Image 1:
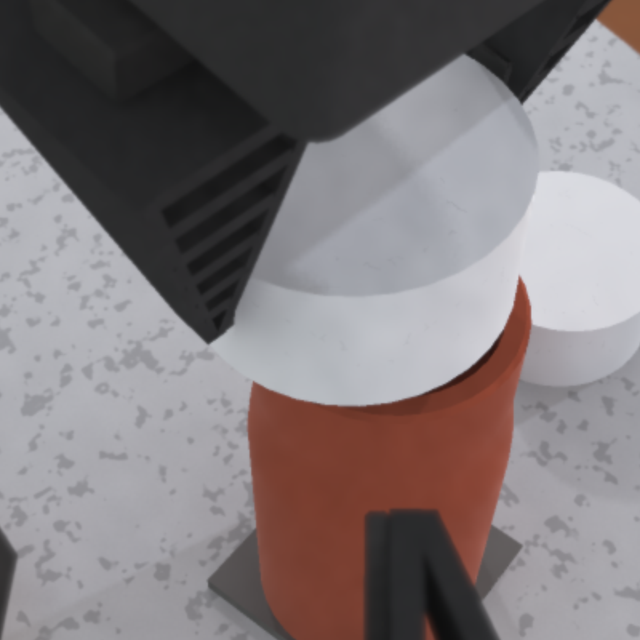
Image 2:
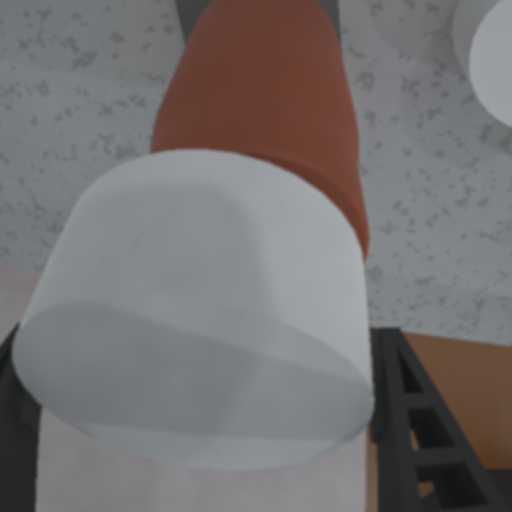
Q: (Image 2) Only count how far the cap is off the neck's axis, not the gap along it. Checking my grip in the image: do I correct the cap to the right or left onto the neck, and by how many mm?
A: Right, 6.3 mm
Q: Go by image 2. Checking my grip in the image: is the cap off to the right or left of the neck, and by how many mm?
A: Left, 6.3 mm
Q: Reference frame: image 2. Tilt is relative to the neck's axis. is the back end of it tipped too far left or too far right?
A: left
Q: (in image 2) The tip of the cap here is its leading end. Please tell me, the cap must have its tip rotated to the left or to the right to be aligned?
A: To the left.
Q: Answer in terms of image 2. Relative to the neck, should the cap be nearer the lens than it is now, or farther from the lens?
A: Farther
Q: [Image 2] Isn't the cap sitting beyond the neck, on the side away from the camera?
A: No
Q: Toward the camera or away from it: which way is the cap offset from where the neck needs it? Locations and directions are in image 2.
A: Toward
